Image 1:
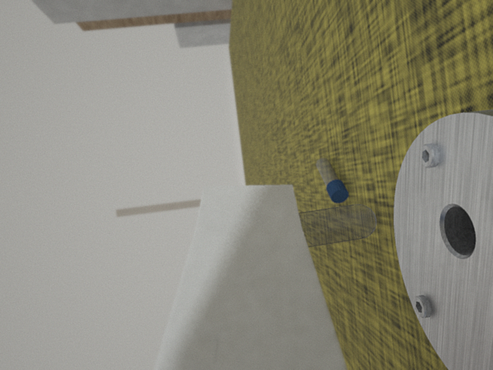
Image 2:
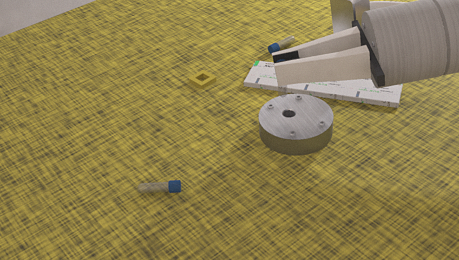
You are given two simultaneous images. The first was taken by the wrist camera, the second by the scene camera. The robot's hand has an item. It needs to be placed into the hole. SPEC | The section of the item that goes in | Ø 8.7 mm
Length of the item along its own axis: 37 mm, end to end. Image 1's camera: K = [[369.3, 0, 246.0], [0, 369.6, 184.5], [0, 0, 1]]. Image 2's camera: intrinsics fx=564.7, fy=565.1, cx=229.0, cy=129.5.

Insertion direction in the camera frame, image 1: [0.99, -0.12, 0.08]
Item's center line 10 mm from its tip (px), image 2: (282, 87)
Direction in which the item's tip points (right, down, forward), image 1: [0.99, -0.15, 0.06]
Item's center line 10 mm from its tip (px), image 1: (335, 224)
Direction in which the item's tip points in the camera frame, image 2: [0.08, 0.75, 0.66]
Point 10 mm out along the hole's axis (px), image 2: (288, 104)

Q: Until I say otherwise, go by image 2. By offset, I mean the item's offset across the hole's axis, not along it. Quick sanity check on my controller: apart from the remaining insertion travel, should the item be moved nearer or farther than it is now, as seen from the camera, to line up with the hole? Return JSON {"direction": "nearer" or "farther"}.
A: {"direction": "nearer"}

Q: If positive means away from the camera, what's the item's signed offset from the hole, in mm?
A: +1.8 mm
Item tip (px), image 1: (374, 218)
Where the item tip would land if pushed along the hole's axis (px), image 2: (282, 112)
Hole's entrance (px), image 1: (456, 231)

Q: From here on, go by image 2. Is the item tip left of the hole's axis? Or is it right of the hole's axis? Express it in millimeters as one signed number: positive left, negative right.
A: 5.7

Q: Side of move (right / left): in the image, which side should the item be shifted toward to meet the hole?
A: Right
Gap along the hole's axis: 18.9 mm

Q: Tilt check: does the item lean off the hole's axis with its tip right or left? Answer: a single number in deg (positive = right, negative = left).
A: 0
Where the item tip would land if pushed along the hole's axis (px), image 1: (446, 209)
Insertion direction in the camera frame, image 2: [0.07, 0.77, 0.63]
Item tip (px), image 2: (282, 96)
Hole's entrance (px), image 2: (289, 113)

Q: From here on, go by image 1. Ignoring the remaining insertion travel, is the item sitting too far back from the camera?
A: Yes.

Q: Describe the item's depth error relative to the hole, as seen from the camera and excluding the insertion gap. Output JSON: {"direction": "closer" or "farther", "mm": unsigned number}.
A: {"direction": "farther", "mm": 2.1}
